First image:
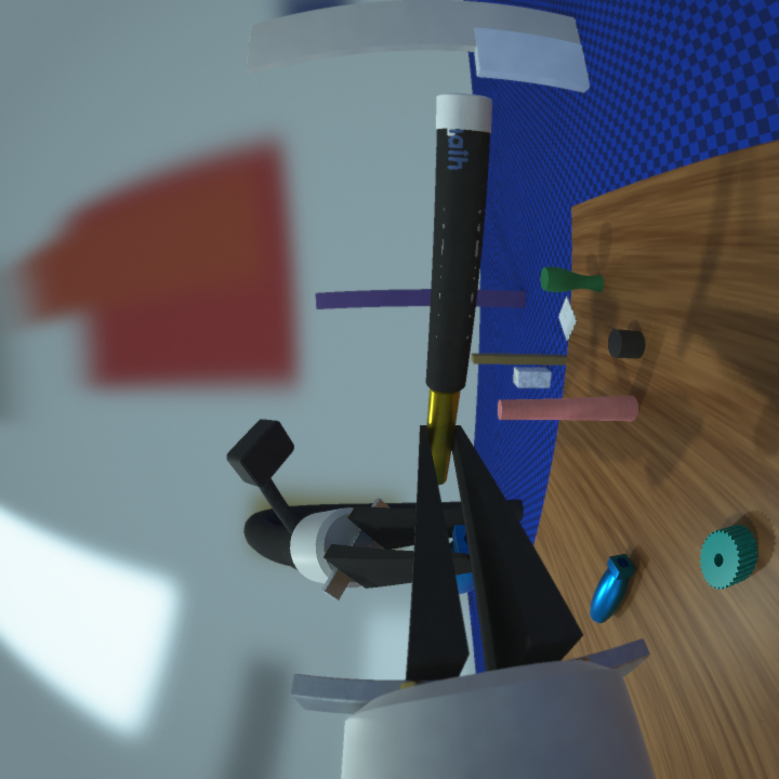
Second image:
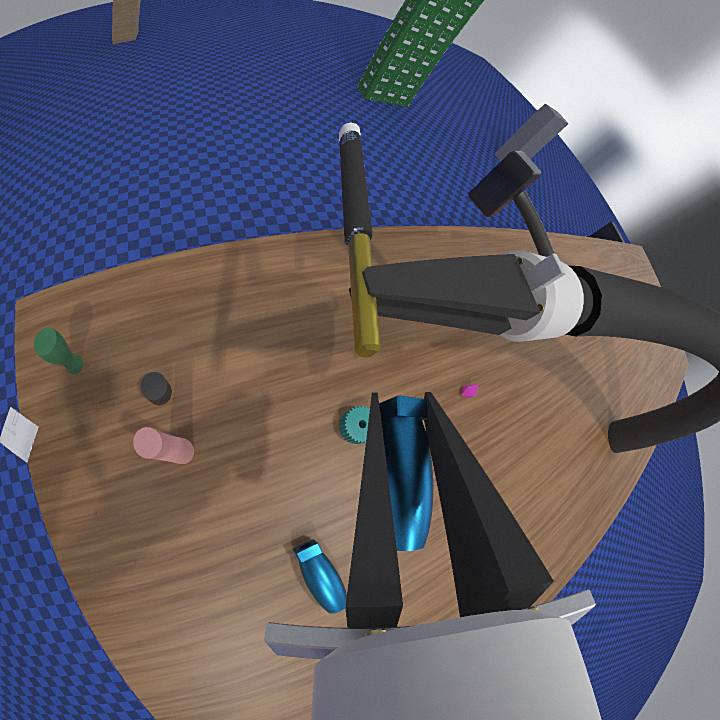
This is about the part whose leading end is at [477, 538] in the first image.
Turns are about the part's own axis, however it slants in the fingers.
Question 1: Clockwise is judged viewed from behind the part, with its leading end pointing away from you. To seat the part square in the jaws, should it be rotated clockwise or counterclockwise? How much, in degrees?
27° counterclockwise

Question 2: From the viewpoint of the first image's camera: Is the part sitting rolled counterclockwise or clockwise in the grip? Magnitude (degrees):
27° counterclockwise

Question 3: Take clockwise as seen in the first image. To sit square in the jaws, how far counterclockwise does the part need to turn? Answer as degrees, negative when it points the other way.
-27

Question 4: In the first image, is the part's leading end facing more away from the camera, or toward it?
Toward

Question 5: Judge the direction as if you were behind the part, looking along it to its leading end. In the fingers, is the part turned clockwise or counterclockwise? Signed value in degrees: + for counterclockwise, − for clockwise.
-27
